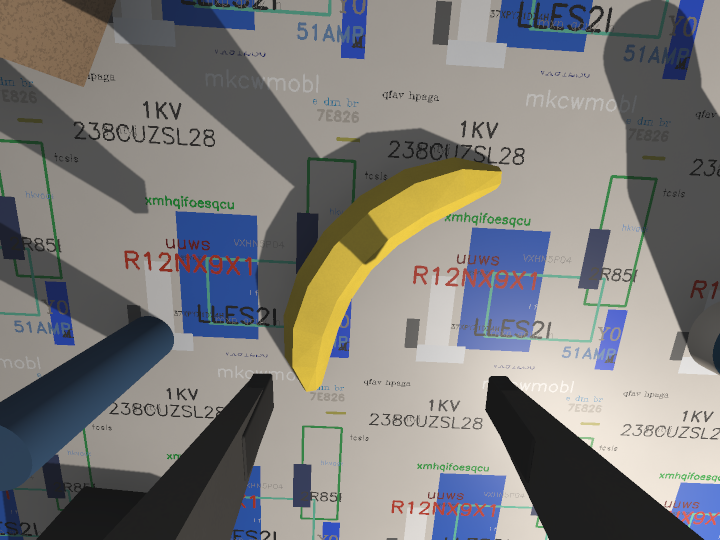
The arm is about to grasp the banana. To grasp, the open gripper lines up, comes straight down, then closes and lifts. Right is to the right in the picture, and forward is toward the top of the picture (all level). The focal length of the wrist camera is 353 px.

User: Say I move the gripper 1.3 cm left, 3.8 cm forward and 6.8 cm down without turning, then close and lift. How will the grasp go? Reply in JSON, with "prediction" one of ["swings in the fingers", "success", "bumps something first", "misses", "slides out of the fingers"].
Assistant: {"prediction": "success"}
